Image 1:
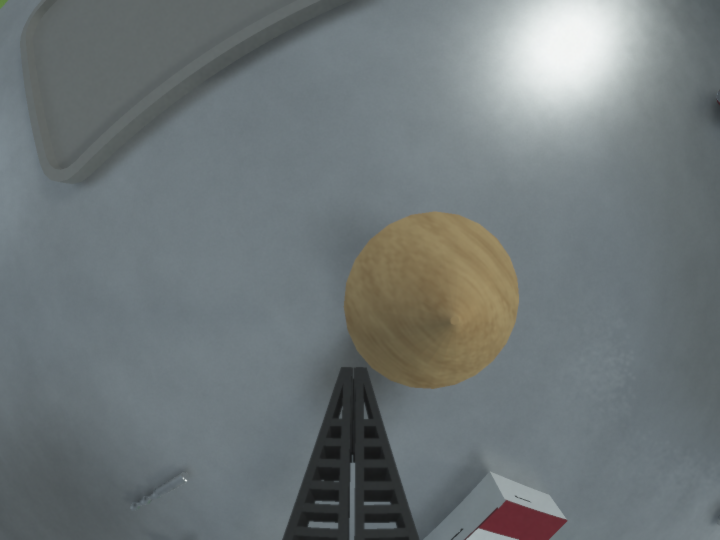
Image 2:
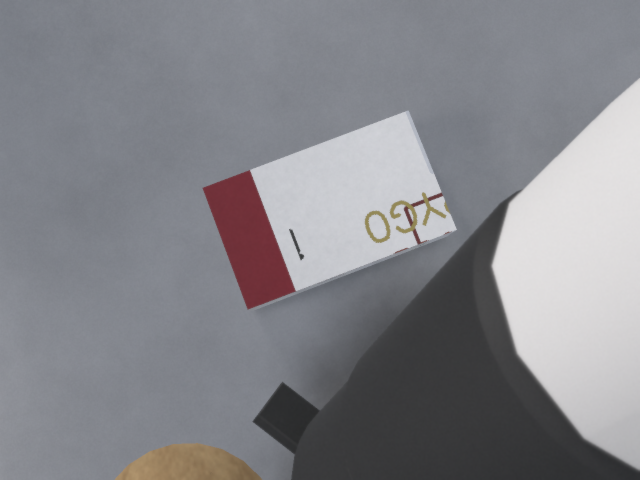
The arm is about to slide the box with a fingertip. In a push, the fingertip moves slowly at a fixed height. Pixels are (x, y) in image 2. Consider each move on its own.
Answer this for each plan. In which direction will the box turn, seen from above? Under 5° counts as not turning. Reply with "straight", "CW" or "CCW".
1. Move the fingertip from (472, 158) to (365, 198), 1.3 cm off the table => straight
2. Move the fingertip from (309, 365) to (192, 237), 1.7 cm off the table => CW
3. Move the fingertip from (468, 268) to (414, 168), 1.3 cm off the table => CCW
